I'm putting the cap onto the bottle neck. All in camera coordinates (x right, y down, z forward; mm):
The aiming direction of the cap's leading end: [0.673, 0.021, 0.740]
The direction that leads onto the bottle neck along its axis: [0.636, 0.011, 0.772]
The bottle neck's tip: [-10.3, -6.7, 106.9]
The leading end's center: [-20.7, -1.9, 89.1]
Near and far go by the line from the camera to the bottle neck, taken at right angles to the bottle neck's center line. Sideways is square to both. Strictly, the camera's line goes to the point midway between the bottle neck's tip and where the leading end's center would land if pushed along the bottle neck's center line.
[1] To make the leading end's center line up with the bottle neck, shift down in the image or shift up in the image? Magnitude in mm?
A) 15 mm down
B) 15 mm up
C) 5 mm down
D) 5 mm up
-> D

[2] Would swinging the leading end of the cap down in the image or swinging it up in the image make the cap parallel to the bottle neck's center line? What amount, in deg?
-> 0°

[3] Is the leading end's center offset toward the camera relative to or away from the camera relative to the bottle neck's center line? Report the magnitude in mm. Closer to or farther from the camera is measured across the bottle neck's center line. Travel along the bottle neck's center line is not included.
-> Toward, 4 mm

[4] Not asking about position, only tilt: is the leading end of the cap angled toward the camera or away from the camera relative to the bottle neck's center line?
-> Toward
